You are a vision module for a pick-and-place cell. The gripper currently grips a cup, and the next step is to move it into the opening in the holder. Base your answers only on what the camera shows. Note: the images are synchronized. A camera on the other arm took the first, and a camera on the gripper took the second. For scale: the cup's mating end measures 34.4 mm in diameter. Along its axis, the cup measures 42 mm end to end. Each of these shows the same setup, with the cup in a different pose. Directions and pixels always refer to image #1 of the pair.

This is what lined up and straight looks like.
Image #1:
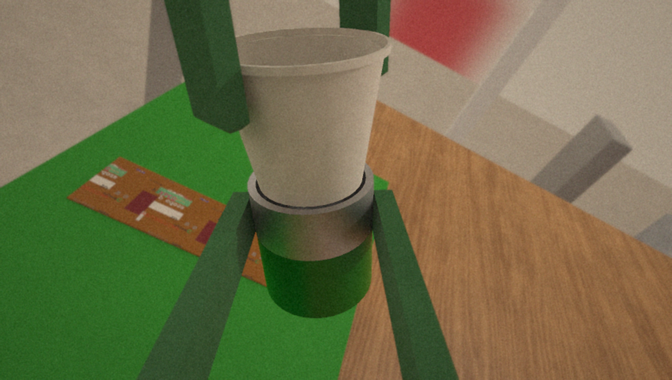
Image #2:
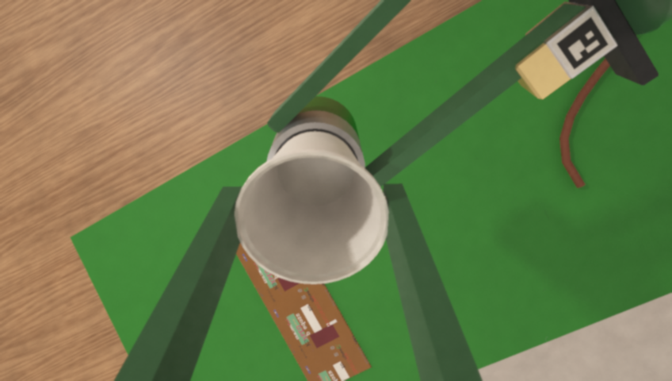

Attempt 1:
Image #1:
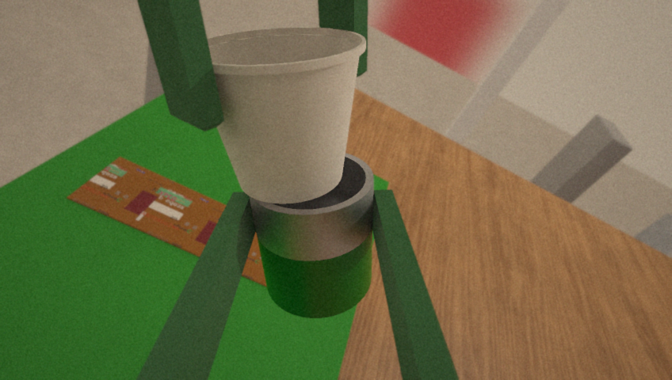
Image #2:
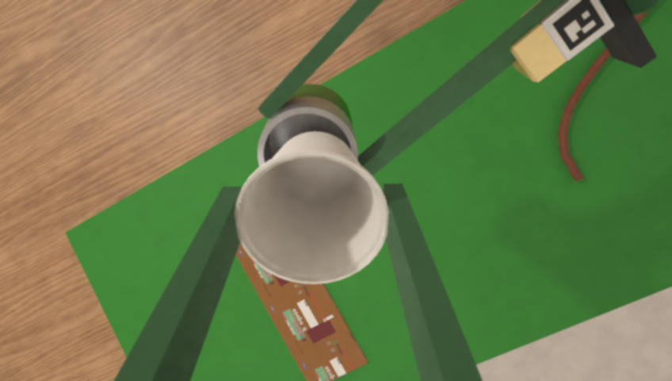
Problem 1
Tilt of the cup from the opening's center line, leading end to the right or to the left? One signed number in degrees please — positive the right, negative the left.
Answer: 0
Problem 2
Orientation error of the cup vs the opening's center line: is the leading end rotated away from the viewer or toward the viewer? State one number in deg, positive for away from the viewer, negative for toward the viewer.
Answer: 0
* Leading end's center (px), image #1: [291, 174]

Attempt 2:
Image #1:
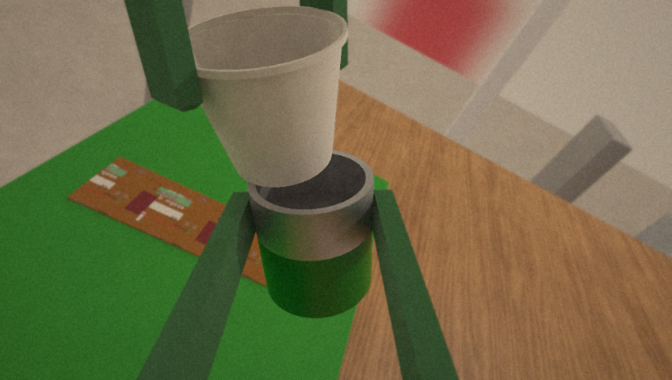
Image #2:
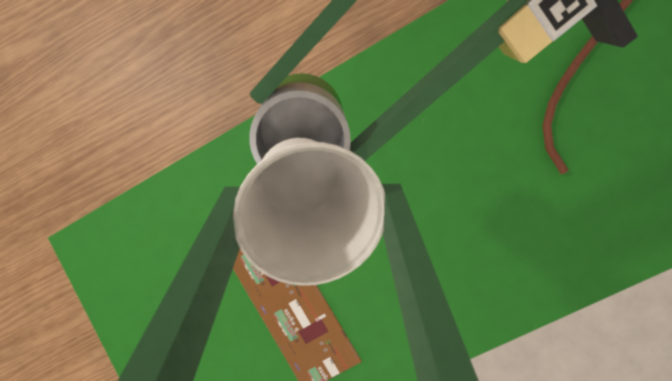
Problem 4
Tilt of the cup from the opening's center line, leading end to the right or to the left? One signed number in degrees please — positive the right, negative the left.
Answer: 3
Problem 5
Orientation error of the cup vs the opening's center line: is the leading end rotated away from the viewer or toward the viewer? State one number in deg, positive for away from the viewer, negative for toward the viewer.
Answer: 9
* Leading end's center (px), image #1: [283, 155]

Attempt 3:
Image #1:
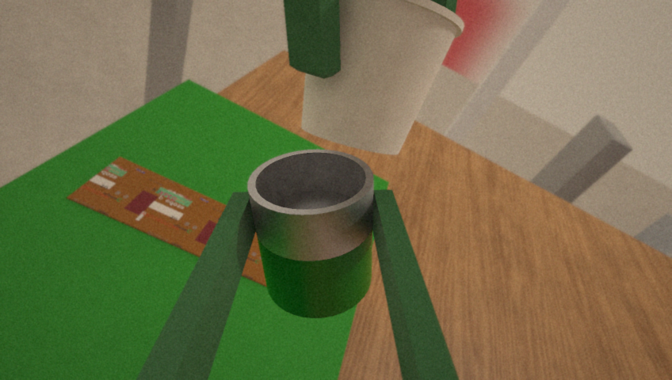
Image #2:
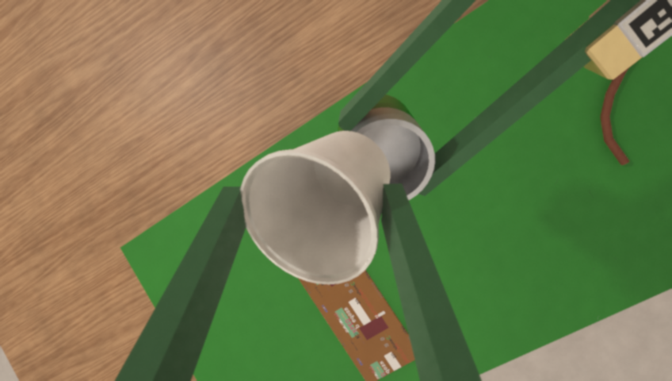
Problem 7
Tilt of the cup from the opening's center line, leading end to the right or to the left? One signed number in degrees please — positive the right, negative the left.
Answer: -17
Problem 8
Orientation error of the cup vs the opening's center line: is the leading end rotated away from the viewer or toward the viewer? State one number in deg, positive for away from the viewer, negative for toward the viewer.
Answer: -17
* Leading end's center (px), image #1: [350, 139]

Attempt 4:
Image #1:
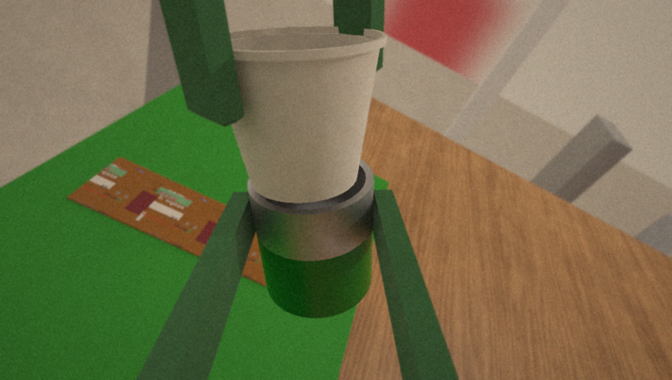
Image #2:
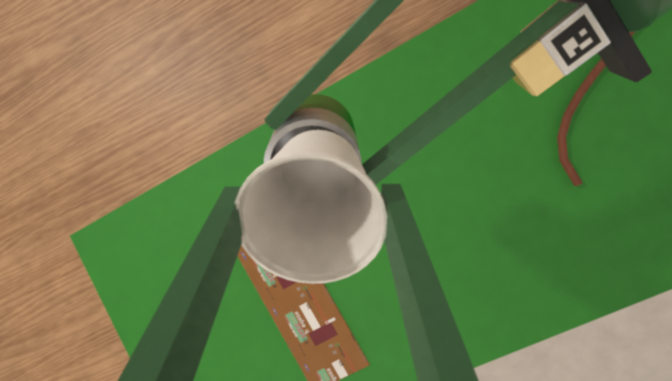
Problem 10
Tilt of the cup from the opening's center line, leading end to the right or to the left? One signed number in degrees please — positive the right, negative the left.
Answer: -1
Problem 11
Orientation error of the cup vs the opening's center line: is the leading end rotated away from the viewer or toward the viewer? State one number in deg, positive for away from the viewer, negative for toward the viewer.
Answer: -3
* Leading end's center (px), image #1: [304, 175]
